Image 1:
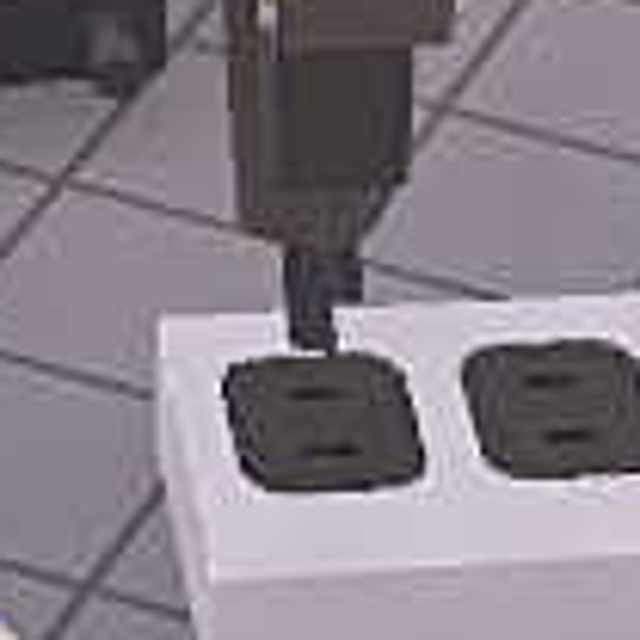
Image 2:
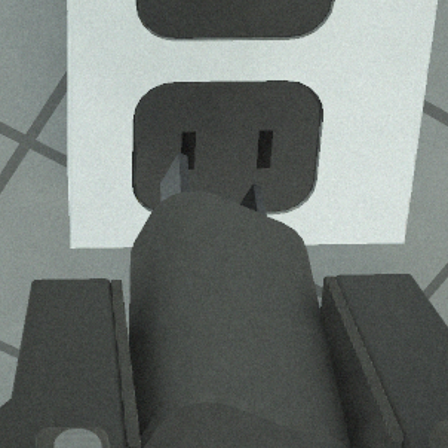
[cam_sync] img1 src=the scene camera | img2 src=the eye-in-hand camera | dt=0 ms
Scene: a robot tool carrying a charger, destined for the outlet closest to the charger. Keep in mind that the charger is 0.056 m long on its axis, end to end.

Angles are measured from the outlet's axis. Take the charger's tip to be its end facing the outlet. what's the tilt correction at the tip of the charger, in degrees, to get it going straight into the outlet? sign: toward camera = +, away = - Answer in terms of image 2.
-2°
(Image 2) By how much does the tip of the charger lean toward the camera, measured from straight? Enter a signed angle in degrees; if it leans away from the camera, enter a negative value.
2°
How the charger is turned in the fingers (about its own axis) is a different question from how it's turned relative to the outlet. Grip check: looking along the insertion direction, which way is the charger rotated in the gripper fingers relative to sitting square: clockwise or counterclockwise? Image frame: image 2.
Clockwise
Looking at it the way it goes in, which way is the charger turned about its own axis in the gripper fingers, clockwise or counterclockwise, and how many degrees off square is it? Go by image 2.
24° clockwise
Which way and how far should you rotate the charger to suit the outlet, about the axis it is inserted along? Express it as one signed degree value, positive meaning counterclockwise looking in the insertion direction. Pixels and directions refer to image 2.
+24°
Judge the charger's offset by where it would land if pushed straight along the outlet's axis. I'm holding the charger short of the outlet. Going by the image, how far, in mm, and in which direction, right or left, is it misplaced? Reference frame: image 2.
4.0 mm, left
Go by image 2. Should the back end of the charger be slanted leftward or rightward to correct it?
It should be slanted rightward.
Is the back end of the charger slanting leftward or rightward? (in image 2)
It slants leftward.
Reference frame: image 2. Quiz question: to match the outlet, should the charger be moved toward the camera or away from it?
Away from it
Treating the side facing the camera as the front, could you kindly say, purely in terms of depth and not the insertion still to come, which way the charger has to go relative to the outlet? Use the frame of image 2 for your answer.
Toward the back
